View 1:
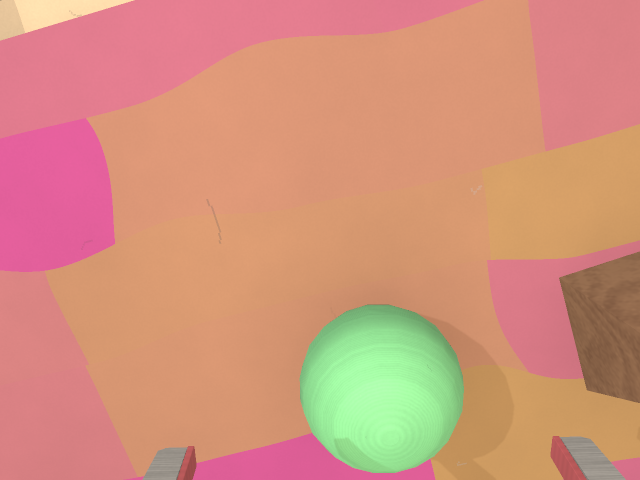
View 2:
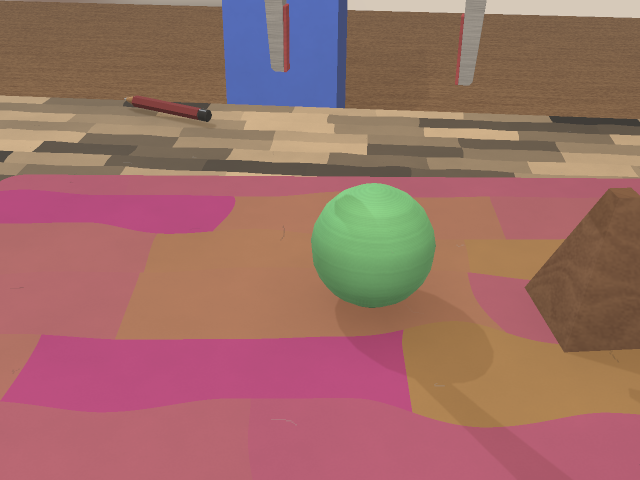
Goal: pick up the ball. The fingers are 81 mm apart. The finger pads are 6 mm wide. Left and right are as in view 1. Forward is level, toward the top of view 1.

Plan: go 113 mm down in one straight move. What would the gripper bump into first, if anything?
The table
